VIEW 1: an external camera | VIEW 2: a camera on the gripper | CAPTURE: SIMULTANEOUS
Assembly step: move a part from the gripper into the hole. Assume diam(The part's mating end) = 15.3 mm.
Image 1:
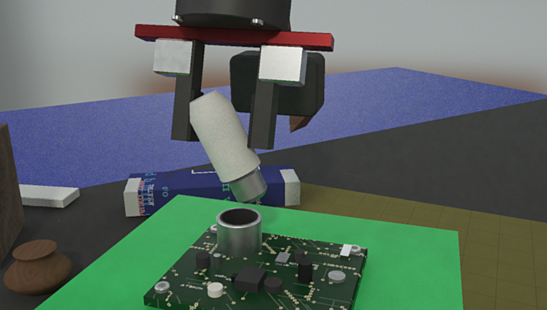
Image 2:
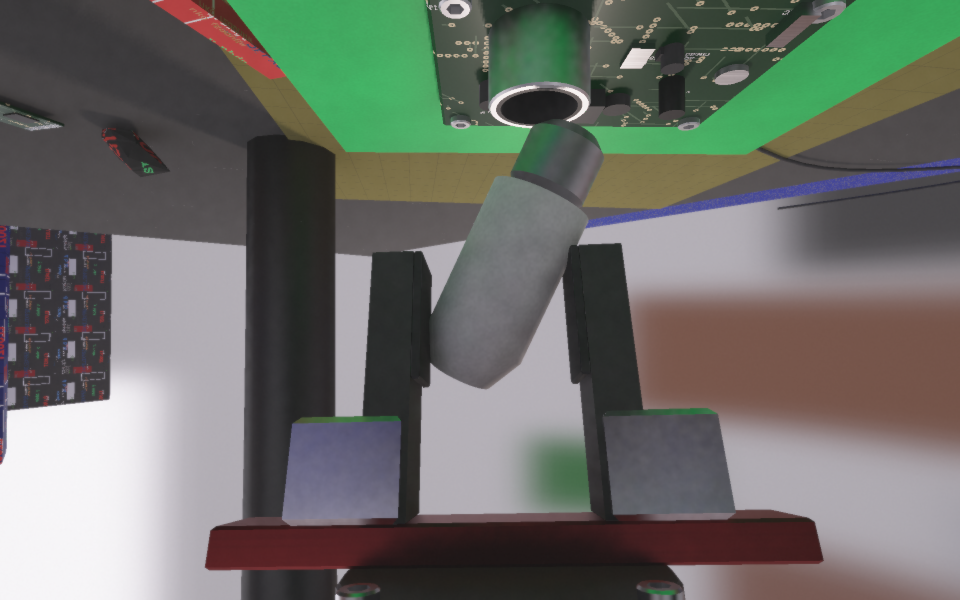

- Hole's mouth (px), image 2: [538, 108]
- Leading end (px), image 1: [254, 197]
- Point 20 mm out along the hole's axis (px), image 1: [237, 175]

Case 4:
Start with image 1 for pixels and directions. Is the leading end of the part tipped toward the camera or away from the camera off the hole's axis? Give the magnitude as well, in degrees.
Toward, 6.2°
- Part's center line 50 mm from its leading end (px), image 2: [462, 367]
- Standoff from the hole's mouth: 7.6 mm

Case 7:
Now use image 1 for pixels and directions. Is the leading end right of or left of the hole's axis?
Right

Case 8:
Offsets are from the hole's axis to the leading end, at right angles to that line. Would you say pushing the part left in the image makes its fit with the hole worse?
No
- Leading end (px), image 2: [572, 134]
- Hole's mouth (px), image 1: [238, 216]

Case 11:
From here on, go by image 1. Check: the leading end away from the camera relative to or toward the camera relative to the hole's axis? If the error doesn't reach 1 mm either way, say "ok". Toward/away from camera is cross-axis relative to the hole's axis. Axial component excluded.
Away
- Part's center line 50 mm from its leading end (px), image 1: [204, 99]
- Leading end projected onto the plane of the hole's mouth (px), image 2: [571, 95]
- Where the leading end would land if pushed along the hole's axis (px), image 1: [254, 212]
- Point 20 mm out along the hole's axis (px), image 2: [539, 205]

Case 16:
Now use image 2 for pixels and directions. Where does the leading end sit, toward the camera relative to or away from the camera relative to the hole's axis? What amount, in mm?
Toward, 4.8 mm

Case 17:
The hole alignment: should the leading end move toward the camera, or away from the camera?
Away
